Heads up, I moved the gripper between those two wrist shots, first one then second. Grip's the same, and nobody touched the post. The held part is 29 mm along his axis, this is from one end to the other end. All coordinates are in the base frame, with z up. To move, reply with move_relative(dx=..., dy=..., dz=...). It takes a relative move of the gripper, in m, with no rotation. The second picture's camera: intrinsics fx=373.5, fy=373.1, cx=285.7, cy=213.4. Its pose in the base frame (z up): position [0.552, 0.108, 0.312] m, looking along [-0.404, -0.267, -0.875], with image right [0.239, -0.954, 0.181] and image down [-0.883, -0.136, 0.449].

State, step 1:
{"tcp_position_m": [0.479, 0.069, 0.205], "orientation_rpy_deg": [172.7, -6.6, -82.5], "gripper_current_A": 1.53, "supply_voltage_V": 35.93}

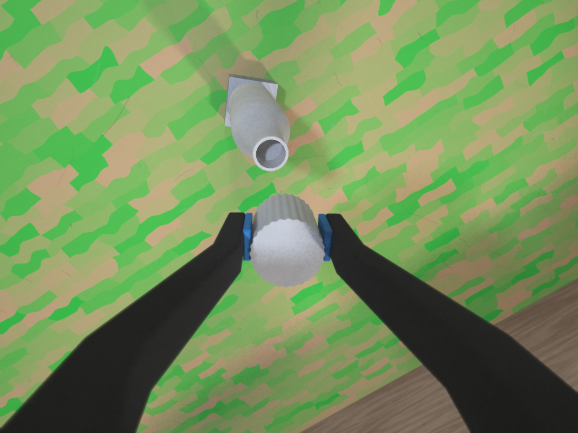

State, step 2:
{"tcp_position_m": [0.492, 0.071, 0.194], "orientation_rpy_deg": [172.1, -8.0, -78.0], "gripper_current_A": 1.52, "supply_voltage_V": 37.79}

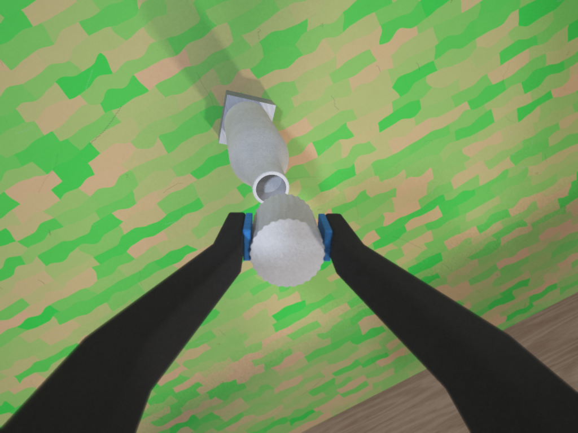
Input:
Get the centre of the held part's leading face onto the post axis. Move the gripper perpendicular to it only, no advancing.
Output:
move_relative(dx=0.000, dy=0.000, dz=0.000)

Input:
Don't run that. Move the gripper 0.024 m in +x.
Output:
move_relative(dx=0.024, dy=0.000, dz=0.000)
